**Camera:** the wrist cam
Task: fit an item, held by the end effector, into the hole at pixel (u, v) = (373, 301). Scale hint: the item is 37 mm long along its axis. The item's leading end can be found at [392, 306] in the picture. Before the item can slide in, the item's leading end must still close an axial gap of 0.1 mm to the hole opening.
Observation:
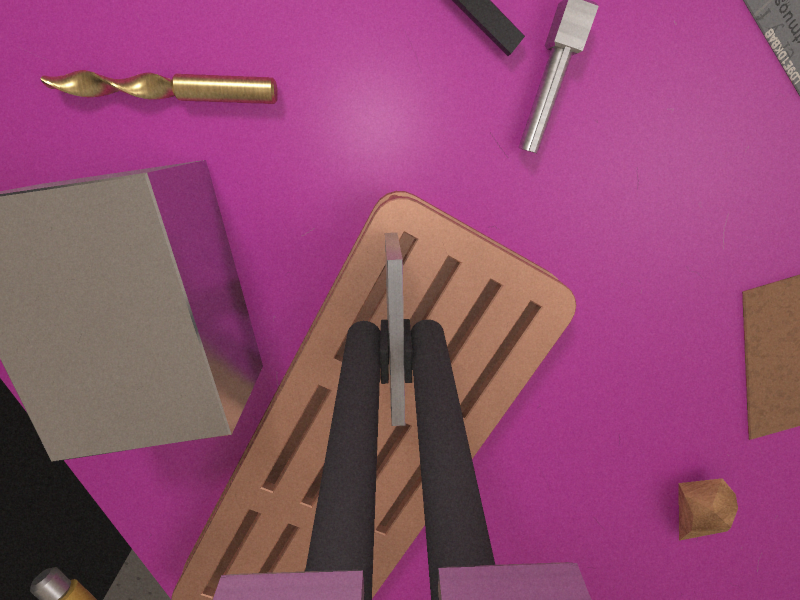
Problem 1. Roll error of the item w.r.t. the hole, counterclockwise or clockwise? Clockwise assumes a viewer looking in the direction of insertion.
Counterclockwise
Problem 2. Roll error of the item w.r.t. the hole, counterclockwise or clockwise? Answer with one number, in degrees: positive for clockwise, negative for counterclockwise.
-30
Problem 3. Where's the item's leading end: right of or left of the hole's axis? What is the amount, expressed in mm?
7.2 mm right
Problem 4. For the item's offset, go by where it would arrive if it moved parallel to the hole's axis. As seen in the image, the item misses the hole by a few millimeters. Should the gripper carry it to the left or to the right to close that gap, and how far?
To the left, 7.2 mm
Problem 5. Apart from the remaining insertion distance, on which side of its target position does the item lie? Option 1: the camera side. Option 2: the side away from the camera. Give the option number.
2
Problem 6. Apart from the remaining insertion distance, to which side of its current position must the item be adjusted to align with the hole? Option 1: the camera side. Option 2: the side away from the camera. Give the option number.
1
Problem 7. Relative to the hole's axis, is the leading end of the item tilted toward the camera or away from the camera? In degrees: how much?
0°
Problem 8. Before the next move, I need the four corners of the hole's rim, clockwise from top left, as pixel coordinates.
[404, 232], [416, 239], [345, 364], [333, 358]
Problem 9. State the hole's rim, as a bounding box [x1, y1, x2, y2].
[333, 232, 416, 364]
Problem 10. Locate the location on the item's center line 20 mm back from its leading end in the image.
[394, 326]
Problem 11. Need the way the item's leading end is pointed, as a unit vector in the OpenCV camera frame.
[-0.06, -0.36, 0.93]
